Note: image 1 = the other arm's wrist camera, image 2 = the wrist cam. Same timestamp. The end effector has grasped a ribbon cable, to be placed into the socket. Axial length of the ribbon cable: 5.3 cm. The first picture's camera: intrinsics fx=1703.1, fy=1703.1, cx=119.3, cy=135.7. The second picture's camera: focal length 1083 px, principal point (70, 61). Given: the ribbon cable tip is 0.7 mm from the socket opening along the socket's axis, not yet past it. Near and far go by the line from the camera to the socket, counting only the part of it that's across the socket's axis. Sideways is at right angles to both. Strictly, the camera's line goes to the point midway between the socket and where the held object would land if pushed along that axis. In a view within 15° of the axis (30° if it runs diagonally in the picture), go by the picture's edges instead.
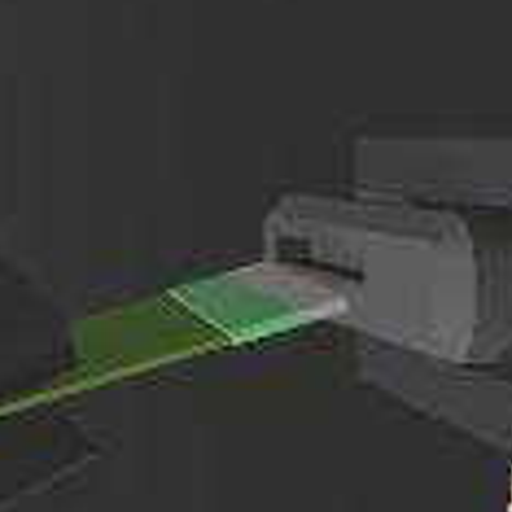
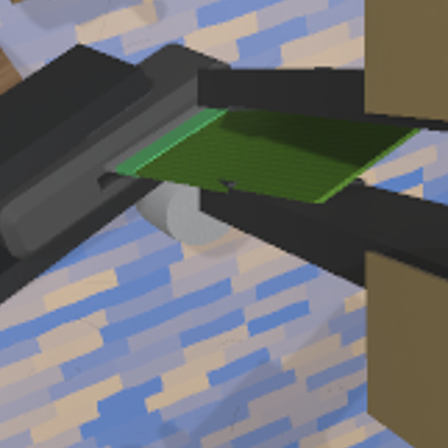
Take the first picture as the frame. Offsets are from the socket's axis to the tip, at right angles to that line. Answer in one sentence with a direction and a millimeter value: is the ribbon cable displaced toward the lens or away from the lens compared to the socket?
It is displaced 0.9 mm away from the lens.

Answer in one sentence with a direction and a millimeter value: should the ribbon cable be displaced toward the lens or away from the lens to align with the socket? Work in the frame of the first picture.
It should be displaced 0.9 mm toward the lens.

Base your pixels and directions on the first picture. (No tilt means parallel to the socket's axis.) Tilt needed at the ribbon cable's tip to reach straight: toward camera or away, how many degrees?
Away, 3°

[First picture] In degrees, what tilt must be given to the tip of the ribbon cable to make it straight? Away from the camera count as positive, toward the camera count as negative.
+3°

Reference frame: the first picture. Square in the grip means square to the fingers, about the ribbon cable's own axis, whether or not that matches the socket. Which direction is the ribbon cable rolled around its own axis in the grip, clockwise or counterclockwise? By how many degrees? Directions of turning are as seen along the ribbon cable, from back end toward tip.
28° counterclockwise

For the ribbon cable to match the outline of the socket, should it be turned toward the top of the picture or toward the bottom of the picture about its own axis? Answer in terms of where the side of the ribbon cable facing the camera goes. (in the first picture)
Up

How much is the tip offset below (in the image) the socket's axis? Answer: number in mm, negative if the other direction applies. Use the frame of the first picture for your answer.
+2.3

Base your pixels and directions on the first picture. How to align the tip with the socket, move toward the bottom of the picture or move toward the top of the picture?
Up
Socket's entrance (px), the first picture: (313, 256)
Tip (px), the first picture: (303, 283)
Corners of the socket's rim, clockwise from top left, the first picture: (271, 233), (363, 252), (363, 283), (271, 259)
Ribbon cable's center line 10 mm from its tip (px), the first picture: (197, 315)
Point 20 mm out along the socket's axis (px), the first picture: (90, 259)
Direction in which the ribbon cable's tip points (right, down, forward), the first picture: [0.95, -0.27, 0.15]
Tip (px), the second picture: (166, 128)
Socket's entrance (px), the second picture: (164, 141)
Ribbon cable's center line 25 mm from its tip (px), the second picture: (253, 137)
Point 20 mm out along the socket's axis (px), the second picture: (241, 182)
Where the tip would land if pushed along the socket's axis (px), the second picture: (163, 127)
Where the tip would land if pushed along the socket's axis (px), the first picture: (311, 282)
